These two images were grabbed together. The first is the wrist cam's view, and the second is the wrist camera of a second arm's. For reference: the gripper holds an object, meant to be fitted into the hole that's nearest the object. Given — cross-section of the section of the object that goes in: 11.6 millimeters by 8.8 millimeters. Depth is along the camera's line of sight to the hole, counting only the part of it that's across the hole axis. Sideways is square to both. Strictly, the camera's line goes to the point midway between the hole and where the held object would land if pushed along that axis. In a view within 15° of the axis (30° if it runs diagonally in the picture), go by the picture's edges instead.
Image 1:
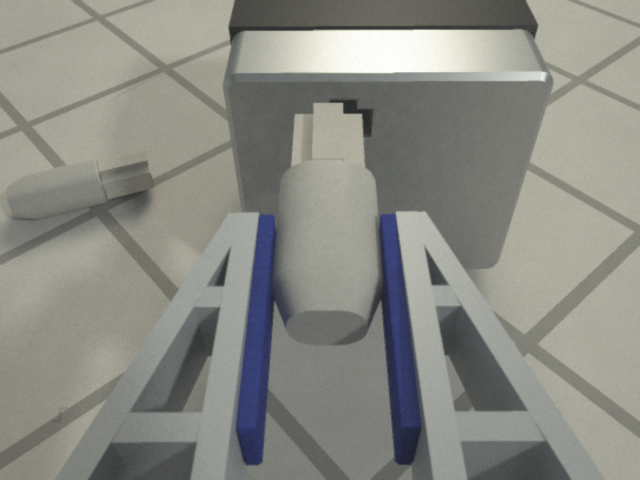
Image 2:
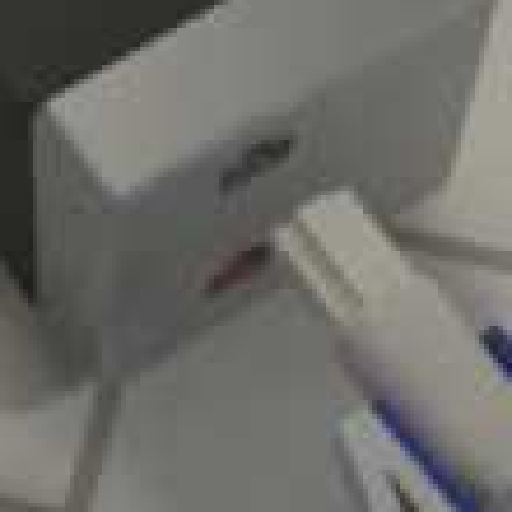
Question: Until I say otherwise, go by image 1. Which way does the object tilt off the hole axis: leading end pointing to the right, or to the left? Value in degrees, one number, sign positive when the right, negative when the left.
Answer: 0.3
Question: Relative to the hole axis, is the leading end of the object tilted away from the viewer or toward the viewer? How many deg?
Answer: 0.9° toward
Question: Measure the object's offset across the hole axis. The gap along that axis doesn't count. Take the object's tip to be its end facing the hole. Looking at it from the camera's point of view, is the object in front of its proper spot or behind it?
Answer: front
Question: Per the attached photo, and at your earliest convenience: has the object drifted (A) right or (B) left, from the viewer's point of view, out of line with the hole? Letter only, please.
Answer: B
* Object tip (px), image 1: (328, 128)
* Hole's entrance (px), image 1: (342, 123)
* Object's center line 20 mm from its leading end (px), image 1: (327, 207)
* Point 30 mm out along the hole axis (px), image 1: (346, 228)
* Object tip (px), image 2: (306, 221)
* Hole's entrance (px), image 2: (255, 164)
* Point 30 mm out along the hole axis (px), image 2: (393, 337)
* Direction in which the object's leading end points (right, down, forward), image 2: [-0.54, -0.71, 0.46]
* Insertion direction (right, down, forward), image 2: [-0.54, -0.70, 0.47]
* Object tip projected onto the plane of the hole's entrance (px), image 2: (241, 140)
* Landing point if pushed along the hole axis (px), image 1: (328, 84)
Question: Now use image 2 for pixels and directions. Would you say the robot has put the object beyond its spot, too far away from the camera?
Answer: No
